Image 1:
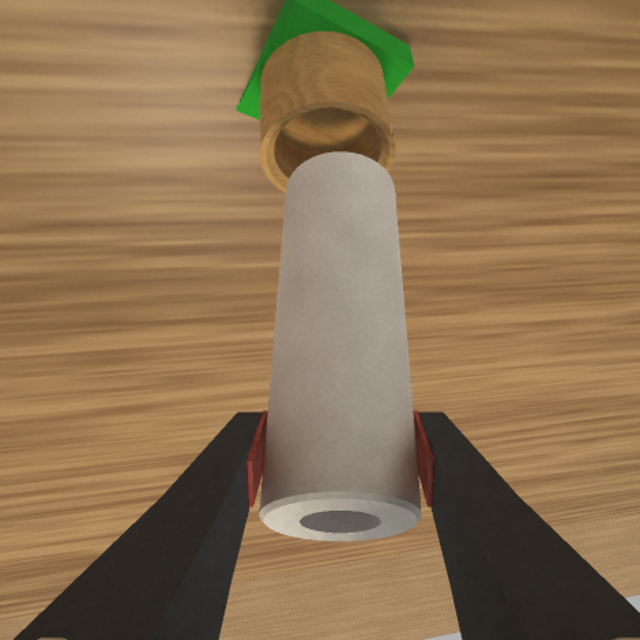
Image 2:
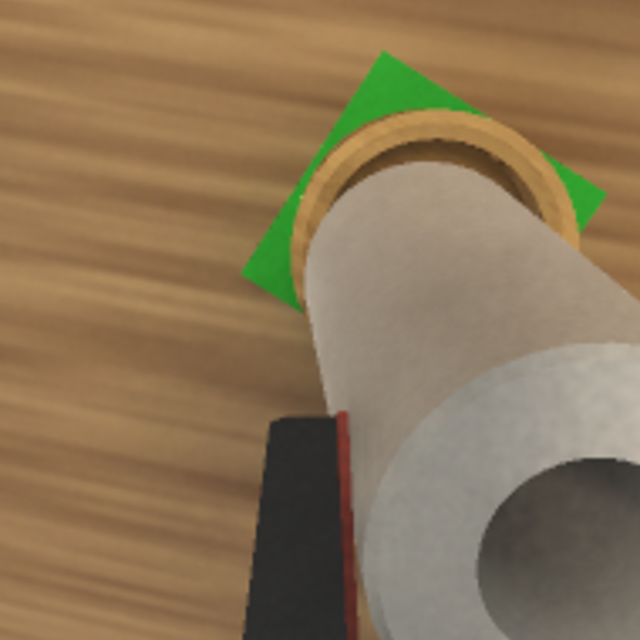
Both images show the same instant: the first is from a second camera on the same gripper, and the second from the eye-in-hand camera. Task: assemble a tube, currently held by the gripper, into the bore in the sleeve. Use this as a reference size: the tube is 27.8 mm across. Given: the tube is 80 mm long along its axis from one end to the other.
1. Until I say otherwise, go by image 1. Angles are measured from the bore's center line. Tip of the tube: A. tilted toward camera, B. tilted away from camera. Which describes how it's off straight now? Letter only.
B
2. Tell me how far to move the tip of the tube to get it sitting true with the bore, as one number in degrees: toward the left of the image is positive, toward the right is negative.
3.8°
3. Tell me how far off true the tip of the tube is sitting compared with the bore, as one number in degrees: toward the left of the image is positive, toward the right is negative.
-3.8°
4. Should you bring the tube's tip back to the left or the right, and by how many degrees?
The left, 3.8°
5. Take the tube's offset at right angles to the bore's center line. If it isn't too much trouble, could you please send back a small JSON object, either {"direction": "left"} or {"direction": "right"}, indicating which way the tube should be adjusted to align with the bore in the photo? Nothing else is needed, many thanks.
{"direction": "left"}
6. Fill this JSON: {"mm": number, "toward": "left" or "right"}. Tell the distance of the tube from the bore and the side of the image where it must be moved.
{"mm": 2.3, "toward": "left"}
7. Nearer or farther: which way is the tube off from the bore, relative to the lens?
Nearer
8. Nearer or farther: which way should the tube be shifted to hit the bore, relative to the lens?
Farther
